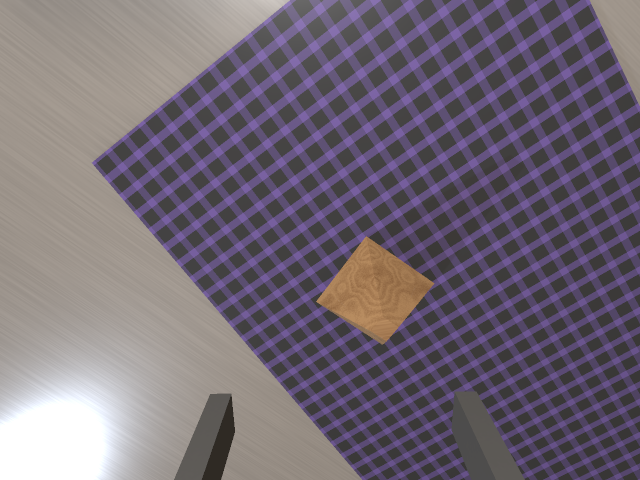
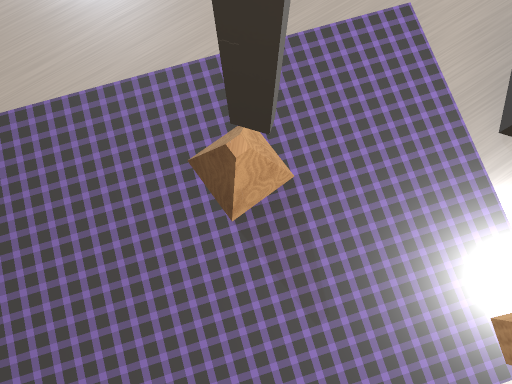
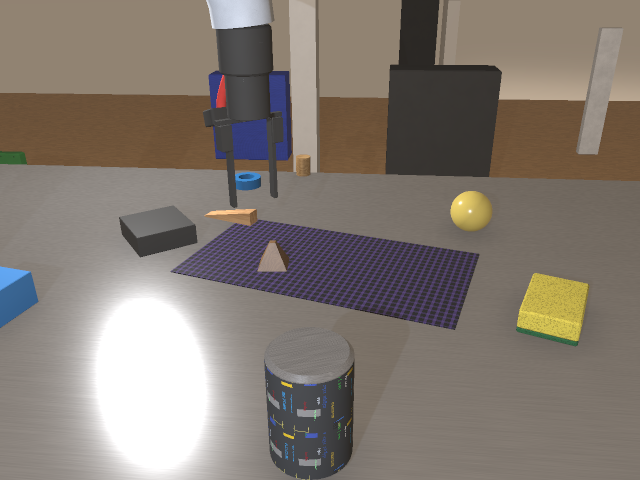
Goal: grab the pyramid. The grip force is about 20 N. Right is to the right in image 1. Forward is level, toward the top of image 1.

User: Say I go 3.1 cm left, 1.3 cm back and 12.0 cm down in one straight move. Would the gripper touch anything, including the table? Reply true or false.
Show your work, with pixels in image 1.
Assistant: Path of the gripper's tip: [342, 411] to [278, 282]
Height above the table: 10.1 cm to -1.9 cm
After 6.7 cm, a finger hits the pyramid at [372, 331].
Answer: true
